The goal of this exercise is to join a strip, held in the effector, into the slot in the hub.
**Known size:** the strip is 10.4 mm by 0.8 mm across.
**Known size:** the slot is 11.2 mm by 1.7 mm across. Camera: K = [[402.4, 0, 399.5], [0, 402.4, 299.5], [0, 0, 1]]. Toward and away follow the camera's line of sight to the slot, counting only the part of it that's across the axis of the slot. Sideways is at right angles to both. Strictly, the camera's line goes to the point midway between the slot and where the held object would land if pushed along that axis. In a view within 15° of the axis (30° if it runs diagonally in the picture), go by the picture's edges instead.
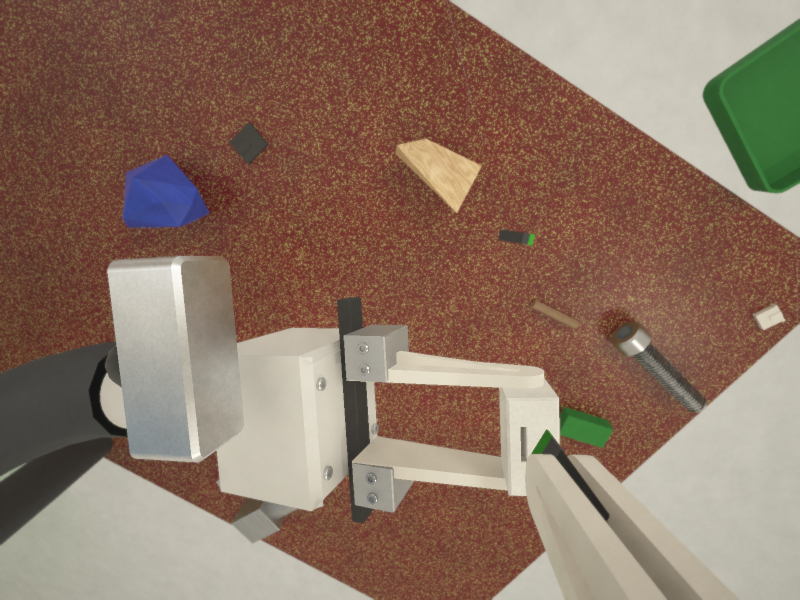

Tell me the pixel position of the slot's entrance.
[523, 444]
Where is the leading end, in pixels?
[537, 446]
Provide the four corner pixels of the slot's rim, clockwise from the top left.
[520, 427], [526, 427], [526, 462], [521, 461]
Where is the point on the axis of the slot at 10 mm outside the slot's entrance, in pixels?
[529, 460]
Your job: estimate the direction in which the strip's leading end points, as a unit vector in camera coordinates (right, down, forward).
[0.01, -0.16, 0.99]
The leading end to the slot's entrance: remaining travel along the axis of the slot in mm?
20.6 mm
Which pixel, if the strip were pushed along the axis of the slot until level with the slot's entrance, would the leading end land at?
[523, 415]
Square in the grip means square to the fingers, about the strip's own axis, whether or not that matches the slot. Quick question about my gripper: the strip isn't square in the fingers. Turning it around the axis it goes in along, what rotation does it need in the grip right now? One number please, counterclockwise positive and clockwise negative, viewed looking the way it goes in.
26°
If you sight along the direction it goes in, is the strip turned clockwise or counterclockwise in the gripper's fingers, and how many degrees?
Clockwise, 26 degrees
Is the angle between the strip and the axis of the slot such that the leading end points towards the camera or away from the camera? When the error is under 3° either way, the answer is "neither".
towards
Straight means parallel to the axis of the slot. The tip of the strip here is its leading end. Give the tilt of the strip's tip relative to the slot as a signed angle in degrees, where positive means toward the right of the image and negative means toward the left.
-5°
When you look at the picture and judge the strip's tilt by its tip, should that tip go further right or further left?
The tip should go further right.
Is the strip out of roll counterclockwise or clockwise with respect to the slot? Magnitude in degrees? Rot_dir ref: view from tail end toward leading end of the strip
clockwise, 31°
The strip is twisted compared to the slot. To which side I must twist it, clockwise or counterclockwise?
Counterclockwise
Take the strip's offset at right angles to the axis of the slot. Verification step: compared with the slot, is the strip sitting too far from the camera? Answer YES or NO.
NO
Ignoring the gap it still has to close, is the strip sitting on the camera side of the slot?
Yes
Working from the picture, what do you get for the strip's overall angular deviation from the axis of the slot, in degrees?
8°
